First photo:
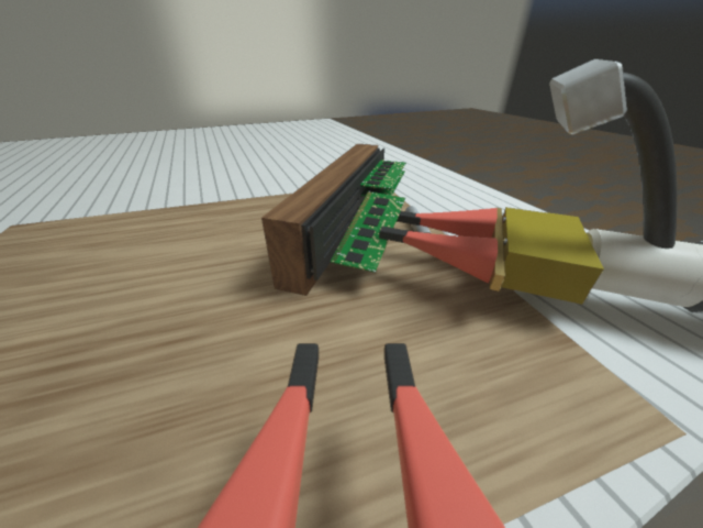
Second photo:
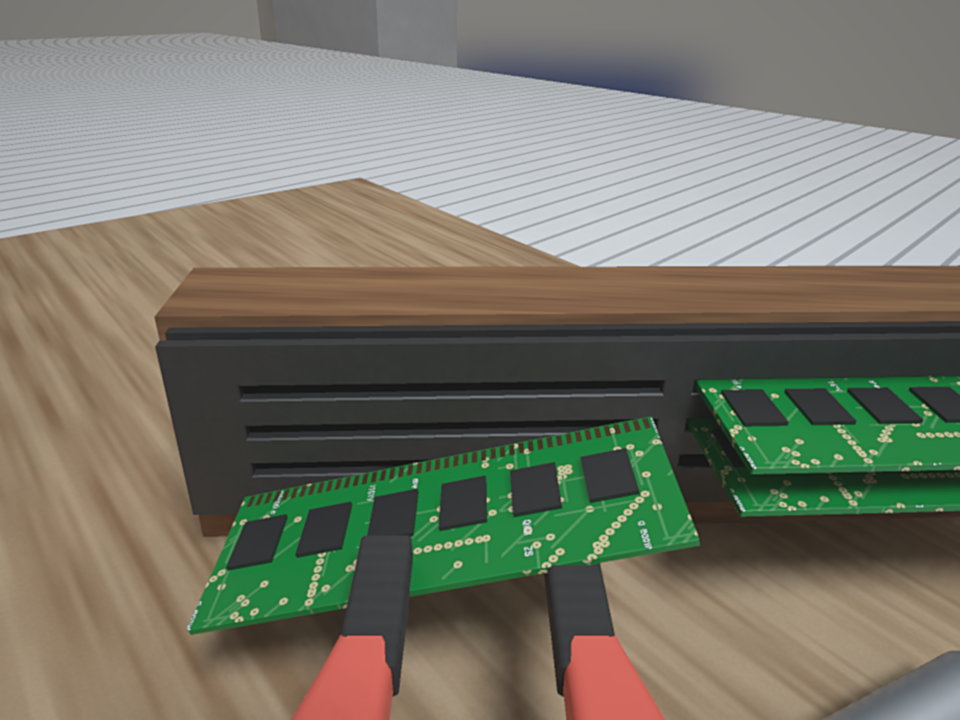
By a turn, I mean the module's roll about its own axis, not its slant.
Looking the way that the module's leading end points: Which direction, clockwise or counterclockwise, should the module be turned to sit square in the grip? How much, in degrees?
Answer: 13.8° clockwise
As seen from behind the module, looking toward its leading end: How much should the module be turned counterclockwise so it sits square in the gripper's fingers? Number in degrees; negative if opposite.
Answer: -13.8
